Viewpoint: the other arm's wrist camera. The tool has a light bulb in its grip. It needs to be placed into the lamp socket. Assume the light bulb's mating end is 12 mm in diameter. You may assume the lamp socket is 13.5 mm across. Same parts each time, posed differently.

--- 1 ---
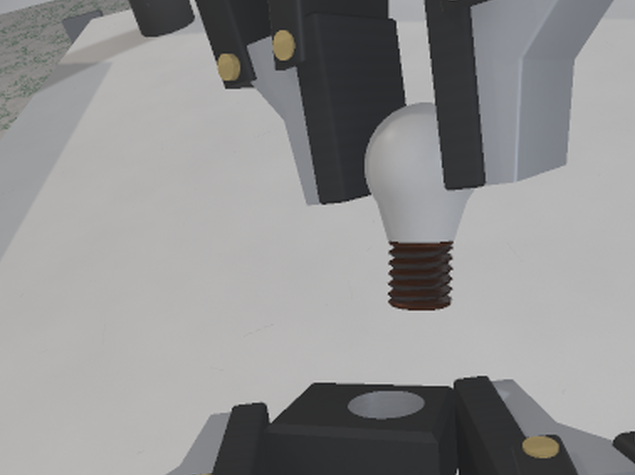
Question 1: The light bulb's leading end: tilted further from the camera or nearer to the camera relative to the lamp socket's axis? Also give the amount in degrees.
1° further
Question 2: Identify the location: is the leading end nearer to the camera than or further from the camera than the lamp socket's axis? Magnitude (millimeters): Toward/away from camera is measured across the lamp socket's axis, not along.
9.6 mm further
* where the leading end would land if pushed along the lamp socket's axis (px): (423, 384)
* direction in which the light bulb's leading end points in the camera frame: [0.02, 0.96, 0.26]

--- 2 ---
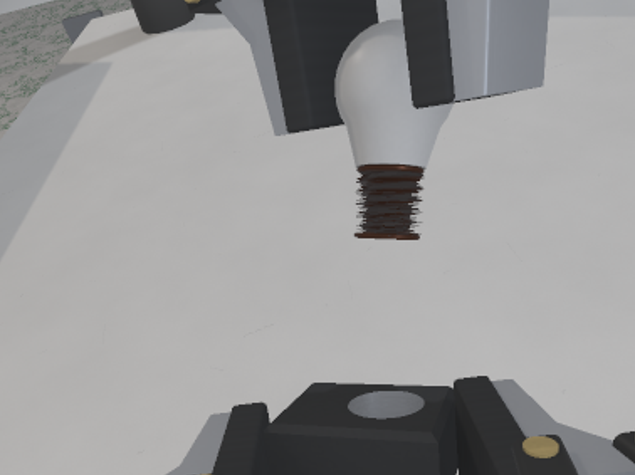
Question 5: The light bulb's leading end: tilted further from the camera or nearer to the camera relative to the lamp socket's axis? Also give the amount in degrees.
4° nearer
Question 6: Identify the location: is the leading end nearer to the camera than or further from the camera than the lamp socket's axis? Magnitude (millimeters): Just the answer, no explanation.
5.5 mm further
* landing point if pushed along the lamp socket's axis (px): (396, 392)
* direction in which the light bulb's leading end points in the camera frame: [-0.04, 0.98, 0.18]

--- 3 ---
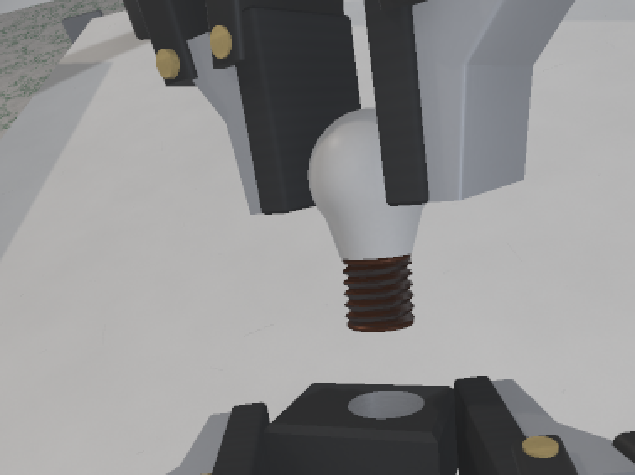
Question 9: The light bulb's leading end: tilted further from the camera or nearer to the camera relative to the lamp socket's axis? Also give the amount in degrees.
0°
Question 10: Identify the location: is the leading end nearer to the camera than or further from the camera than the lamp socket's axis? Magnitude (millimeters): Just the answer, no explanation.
0.0 mm
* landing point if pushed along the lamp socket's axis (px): (385, 403)
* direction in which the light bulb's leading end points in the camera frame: [0.09, 0.97, 0.24]

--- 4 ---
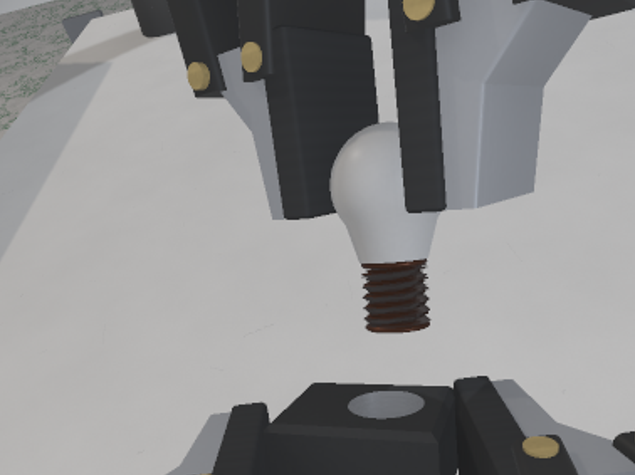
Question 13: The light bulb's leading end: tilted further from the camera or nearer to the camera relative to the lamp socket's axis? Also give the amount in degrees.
3° nearer
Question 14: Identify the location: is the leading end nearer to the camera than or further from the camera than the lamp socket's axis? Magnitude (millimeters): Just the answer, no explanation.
4.1 mm further
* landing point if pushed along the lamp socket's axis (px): (401, 394)
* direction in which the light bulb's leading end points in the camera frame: [0.08, 0.98, 0.18]

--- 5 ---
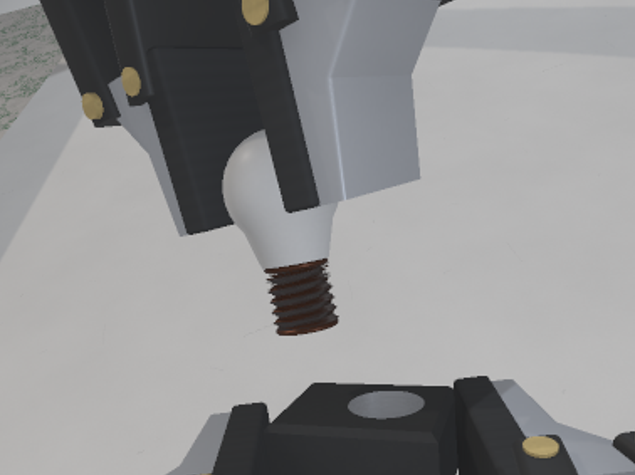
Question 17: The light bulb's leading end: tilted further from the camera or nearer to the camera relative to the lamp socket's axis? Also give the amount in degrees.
3° nearer
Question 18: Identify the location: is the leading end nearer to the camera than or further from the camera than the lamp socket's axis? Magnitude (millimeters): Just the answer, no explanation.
4.7 mm further
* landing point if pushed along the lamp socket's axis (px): (314, 400)
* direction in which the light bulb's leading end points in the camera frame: [0.18, 0.97, 0.18]

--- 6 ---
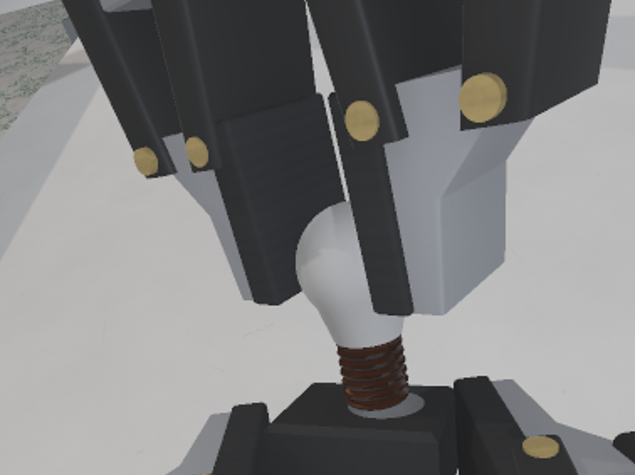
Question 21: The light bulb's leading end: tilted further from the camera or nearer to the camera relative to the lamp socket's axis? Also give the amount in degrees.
6° further
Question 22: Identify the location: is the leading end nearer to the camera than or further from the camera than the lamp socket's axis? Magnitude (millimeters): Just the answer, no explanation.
1.7 mm further
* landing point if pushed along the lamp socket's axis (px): (377, 400)
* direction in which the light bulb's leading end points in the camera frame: [0.17, 0.93, 0.33]

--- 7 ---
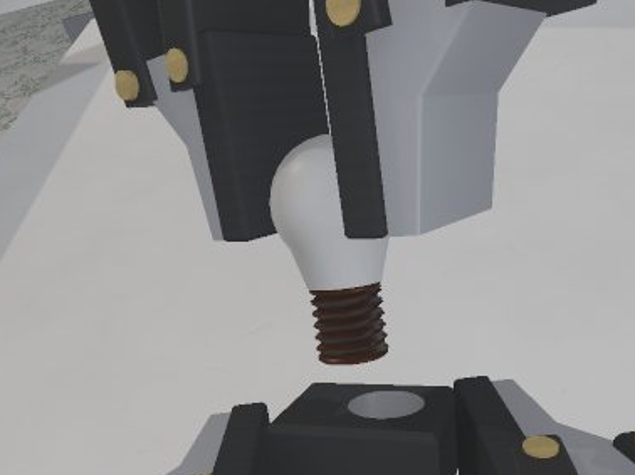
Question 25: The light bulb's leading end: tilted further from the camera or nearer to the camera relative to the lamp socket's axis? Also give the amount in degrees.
2° nearer
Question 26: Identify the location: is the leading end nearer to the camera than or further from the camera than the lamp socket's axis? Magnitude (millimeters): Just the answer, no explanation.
5.5 mm nearer
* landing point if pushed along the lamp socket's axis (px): (358, 417)
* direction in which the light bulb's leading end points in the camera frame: [0.13, 0.97, 0.20]

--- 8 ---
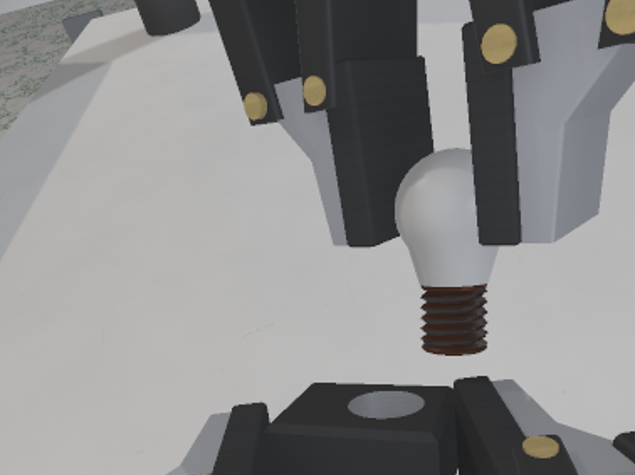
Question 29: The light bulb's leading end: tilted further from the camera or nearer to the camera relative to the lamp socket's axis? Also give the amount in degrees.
3° nearer
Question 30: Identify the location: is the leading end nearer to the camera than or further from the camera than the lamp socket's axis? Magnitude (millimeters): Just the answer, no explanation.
6.5 mm further
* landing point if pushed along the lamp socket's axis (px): (455, 388)
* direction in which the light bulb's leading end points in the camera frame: [0.05, 0.98, 0.19]
